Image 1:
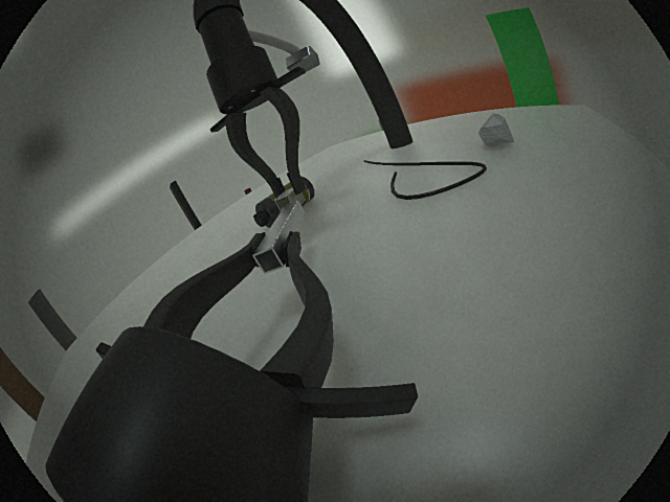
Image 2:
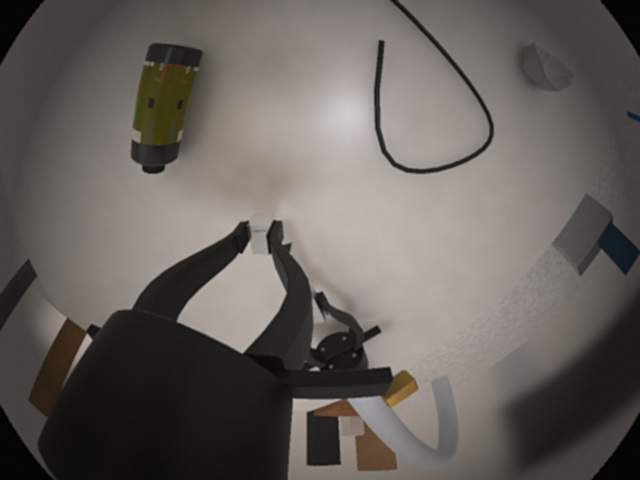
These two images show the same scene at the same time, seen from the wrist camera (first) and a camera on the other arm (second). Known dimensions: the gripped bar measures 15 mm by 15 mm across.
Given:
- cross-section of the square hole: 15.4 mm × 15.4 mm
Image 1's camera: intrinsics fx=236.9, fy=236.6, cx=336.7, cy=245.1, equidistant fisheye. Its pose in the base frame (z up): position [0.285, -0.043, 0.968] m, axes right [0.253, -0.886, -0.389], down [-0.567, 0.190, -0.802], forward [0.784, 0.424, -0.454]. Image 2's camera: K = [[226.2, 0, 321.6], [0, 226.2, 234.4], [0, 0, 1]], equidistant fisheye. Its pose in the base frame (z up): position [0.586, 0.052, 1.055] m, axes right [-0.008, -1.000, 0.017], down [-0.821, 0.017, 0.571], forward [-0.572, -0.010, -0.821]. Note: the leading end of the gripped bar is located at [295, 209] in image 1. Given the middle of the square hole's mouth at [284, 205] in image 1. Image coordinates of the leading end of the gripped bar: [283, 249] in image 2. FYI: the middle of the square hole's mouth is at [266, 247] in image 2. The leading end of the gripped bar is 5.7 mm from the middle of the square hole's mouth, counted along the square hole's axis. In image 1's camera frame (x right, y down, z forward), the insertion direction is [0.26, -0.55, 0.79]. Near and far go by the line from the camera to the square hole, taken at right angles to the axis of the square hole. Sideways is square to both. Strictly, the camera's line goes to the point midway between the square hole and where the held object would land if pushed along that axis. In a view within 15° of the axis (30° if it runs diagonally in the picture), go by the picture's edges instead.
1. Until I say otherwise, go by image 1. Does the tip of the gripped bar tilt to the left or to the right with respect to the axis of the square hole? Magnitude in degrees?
left, 5°

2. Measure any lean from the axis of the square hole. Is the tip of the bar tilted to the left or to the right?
The tip is tilted to the left.

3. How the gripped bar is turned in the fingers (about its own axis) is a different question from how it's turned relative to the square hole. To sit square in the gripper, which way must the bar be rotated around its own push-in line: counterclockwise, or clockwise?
It must be rotated clockwise, by 21 degrees.

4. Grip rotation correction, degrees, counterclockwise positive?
-21°

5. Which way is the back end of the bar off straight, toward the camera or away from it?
Toward the camera, by 16°.

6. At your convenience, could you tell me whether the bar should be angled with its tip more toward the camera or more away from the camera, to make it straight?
Toward

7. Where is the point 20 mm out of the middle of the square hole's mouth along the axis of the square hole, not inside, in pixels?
[275, 214]

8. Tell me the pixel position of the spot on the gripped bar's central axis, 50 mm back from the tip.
[284, 229]

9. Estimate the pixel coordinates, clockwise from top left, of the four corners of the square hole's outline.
[275, 201], [287, 196], [294, 209], [282, 213]

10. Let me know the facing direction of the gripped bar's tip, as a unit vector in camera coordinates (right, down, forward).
[0.01, -0.46, 0.89]

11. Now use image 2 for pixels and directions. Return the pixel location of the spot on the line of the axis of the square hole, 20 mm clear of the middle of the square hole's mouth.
[270, 266]

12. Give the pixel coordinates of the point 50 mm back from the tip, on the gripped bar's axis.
[304, 289]

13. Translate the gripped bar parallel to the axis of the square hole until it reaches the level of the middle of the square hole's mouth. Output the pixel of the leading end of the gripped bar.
[282, 243]

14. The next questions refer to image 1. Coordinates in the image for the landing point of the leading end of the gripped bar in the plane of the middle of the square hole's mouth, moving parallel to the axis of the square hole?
[297, 206]

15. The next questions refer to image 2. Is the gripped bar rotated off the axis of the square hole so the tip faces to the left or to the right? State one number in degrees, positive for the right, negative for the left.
-15

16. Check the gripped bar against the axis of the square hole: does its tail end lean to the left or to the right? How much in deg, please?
right, 15°
